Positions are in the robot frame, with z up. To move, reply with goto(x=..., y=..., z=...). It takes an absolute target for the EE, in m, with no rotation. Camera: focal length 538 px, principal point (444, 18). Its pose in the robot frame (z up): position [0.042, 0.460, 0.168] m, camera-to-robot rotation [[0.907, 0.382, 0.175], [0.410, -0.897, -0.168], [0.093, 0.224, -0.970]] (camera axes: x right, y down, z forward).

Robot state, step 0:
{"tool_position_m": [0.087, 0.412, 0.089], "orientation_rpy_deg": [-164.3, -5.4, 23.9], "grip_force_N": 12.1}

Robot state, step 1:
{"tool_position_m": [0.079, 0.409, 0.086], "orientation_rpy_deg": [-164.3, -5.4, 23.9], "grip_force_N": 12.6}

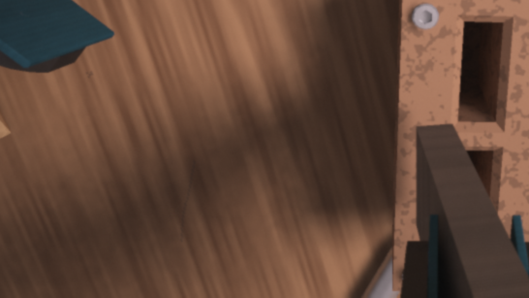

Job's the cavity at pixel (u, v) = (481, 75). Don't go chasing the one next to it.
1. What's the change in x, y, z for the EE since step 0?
[-0.008, -0.003, -0.003]
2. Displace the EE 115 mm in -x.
goto(x=-0.036, y=0.409, z=0.086)
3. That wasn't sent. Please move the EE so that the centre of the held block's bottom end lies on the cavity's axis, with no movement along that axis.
goto(x=0.083, y=0.431, z=0.086)
